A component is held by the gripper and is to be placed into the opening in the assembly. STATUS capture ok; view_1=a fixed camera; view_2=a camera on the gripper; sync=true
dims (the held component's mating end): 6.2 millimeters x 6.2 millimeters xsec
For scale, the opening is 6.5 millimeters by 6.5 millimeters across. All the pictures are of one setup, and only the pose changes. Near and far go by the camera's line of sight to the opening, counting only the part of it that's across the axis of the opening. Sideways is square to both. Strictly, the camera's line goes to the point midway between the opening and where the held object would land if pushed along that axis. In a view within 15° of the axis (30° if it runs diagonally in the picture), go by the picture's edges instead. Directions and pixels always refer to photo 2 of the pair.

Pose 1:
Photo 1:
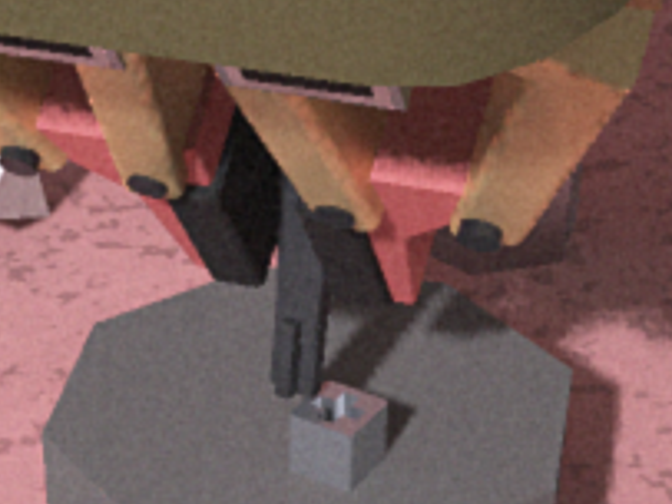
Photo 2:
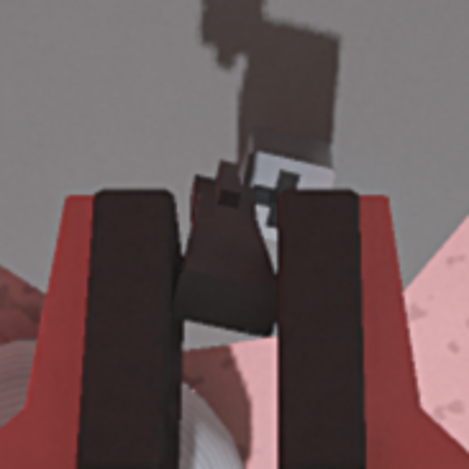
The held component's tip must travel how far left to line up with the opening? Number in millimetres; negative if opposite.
-6.2

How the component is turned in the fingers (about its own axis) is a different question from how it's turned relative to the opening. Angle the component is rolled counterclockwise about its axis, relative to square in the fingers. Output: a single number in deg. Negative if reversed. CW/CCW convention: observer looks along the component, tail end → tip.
-14

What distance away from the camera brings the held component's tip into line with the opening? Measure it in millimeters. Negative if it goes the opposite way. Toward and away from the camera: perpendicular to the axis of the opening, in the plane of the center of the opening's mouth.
1.1

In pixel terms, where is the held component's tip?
(222, 189)

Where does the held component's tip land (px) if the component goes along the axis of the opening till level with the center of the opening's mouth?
(222, 187)

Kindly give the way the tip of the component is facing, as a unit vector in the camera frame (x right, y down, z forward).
[-0.05, -0.38, 0.92]

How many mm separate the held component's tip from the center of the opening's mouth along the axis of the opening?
0.6 mm

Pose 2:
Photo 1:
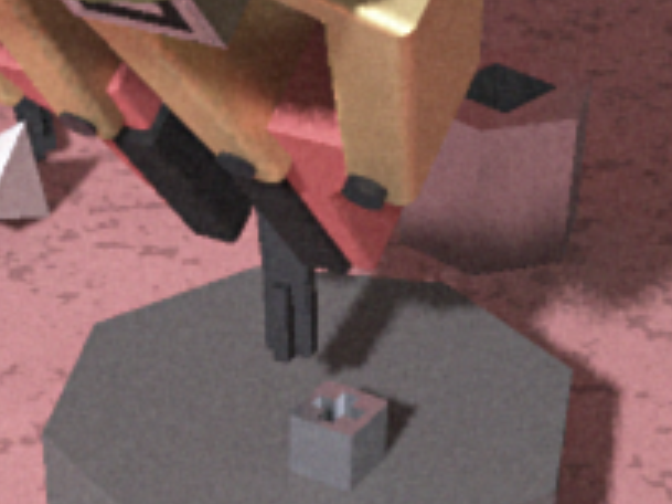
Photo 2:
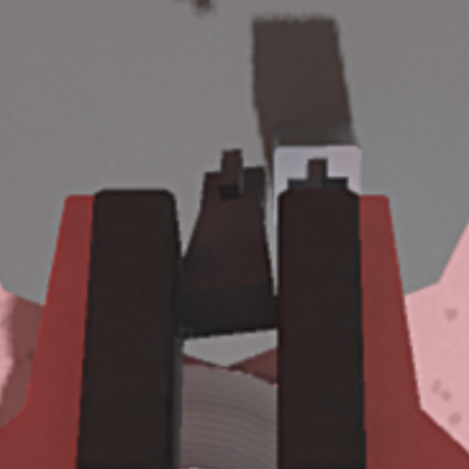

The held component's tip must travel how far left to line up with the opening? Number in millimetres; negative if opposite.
-8.2

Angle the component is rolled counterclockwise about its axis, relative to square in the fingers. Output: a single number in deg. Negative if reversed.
7

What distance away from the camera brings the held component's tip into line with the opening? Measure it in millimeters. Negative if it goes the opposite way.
3.6

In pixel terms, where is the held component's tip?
(236, 177)

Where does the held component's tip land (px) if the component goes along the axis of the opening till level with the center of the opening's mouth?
(235, 164)

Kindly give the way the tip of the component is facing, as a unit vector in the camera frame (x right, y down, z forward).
[0.00, -0.44, 0.90]

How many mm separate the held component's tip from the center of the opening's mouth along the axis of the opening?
3.8 mm

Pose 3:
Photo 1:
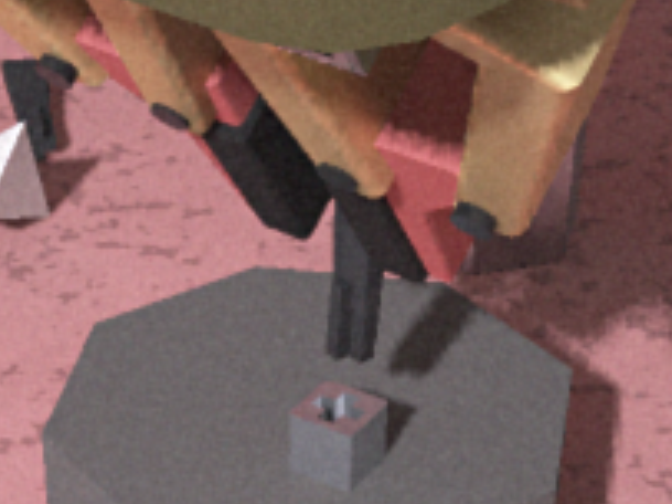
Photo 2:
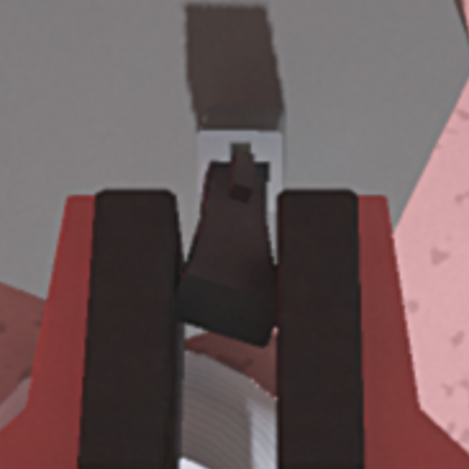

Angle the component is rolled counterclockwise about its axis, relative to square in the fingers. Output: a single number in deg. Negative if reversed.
-20

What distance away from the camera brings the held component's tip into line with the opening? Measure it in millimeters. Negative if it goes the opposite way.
2.0

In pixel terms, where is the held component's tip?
(236, 177)

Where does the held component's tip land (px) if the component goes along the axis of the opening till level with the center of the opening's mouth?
(241, 153)

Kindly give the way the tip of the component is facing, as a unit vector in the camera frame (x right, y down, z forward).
[0.00, -0.44, 0.90]

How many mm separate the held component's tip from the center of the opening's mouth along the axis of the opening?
7.3 mm

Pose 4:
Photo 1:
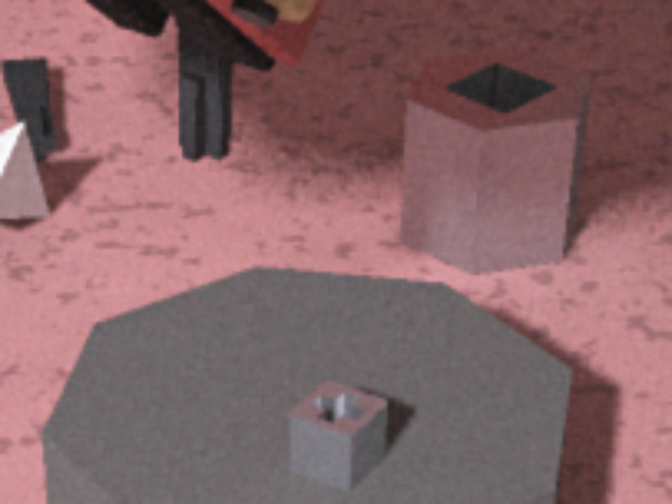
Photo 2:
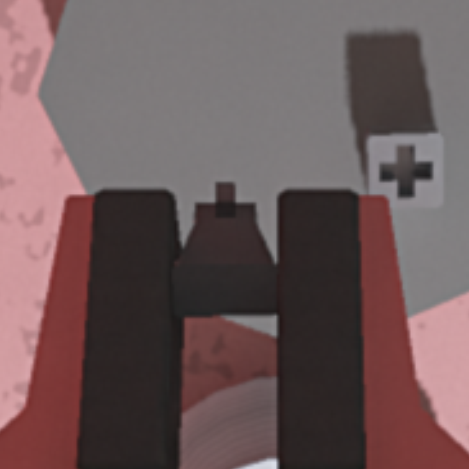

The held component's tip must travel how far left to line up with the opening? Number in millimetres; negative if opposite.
-20.6

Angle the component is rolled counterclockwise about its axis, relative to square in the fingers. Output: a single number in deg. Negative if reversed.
0

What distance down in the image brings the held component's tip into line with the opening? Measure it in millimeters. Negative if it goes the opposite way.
0.9

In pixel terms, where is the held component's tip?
(225, 211)

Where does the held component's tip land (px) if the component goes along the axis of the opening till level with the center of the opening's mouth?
(235, 164)

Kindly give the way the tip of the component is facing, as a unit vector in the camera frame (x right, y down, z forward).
[-0.04, -0.28, 0.96]

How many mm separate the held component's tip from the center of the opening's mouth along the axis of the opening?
28.0 mm

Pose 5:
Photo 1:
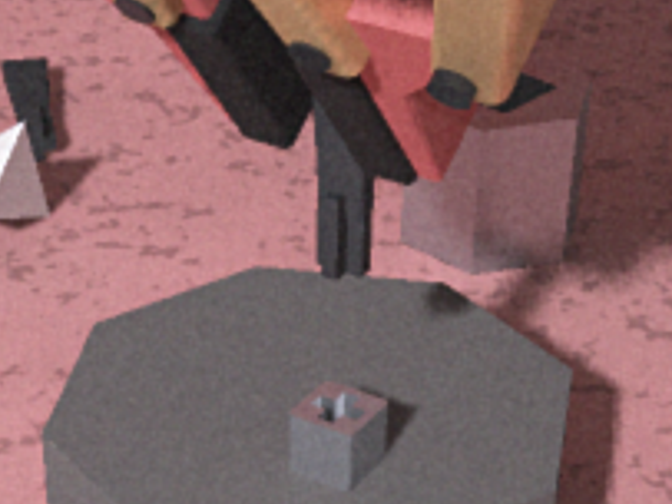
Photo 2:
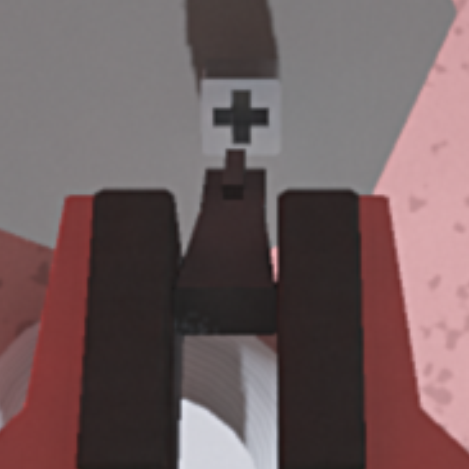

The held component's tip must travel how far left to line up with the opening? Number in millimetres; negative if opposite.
0.0

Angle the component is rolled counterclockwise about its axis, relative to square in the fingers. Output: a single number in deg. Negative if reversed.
0

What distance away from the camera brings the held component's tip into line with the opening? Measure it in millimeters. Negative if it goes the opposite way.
0.0

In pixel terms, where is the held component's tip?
(236, 177)

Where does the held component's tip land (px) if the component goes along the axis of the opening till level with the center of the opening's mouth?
(240, 117)

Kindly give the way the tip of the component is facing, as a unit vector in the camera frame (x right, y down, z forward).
[0.00, -0.44, 0.90]

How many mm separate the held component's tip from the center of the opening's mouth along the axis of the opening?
19.4 mm

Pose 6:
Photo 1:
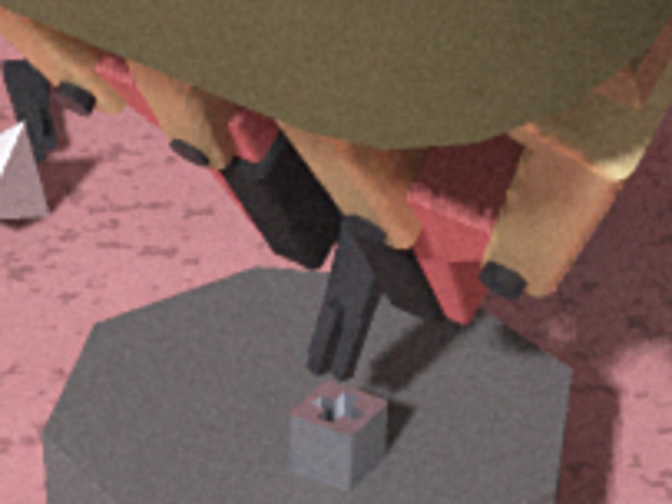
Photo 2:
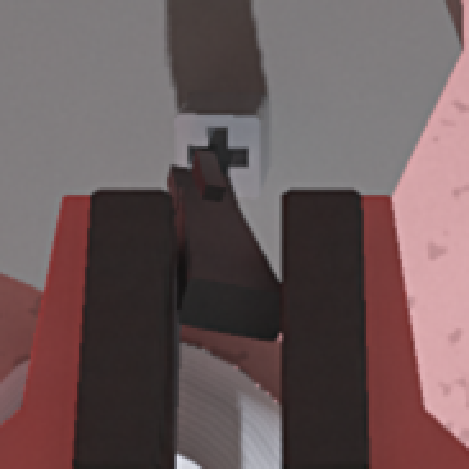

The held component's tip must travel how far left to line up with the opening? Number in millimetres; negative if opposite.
-0.9

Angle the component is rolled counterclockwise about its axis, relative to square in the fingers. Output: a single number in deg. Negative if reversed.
-16

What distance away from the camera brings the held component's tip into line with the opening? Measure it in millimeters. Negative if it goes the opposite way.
-0.8

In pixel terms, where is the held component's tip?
(197, 178)

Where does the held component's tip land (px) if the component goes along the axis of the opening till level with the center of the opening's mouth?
(206, 159)

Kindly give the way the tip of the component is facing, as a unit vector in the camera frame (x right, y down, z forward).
[-0.15, -0.43, 0.89]

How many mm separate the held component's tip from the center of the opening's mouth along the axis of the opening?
5.9 mm
